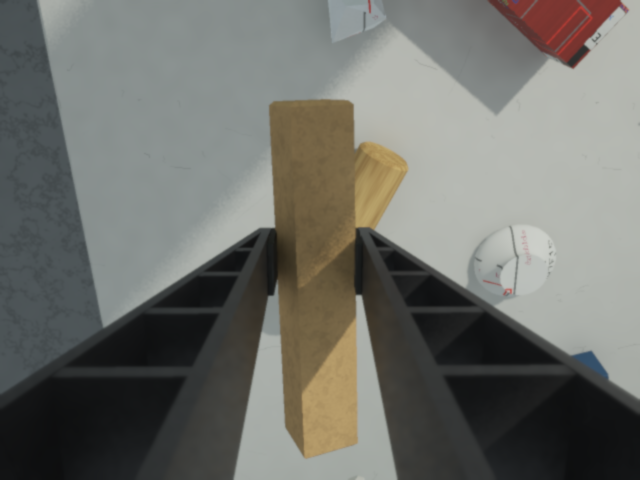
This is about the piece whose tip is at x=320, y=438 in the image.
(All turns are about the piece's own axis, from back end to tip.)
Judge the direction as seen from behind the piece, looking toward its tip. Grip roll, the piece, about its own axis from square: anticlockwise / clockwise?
anticlockwise
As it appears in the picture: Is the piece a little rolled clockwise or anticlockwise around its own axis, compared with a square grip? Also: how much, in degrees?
anticlockwise, 22 degrees
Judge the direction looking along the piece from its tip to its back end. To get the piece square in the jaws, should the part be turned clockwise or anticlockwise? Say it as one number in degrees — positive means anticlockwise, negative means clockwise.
22
